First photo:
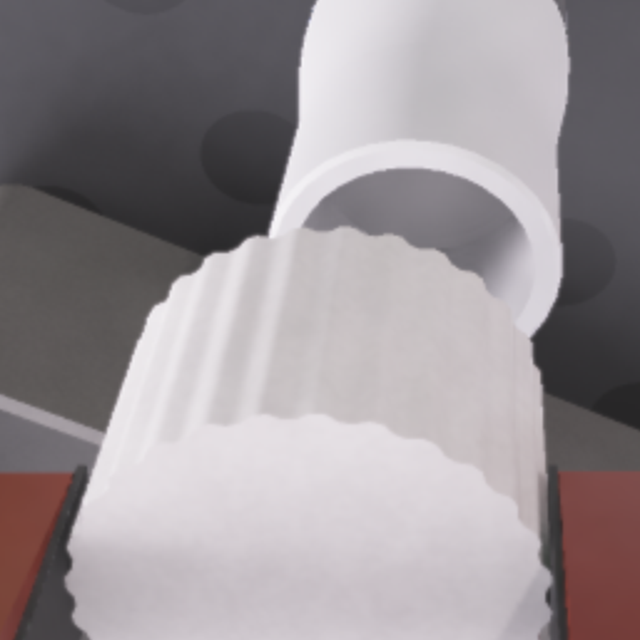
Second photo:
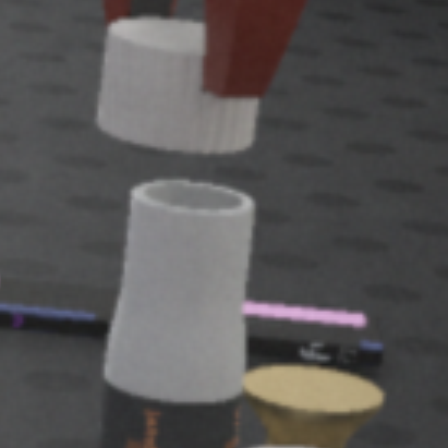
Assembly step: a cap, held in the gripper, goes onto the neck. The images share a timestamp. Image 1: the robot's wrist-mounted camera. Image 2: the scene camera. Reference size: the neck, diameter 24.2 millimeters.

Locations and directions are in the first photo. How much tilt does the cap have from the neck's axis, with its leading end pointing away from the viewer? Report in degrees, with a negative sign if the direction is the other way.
1
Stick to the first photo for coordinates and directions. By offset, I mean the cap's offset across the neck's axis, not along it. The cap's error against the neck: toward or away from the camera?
Away
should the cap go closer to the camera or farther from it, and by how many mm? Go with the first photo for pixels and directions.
closer to the camera, 4 mm
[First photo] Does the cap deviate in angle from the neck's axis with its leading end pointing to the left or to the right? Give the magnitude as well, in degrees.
left, 1°
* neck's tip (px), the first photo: (414,269)
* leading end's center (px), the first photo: (337,394)
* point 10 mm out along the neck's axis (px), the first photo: (405,348)
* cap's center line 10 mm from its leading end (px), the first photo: (324,492)
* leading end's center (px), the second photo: (174,131)
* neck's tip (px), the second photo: (193,196)
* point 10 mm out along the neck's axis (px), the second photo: (199,147)
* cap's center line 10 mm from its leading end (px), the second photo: (181,82)
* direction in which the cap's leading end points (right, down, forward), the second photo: [-0.14, 0.95, 0.28]
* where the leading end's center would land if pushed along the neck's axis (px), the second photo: (168,190)
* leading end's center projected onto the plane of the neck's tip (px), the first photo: (354,297)
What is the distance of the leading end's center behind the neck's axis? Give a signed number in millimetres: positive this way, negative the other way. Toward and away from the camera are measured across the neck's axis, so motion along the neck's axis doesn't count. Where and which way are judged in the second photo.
3
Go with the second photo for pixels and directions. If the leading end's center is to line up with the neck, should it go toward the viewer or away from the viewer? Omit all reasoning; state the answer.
toward
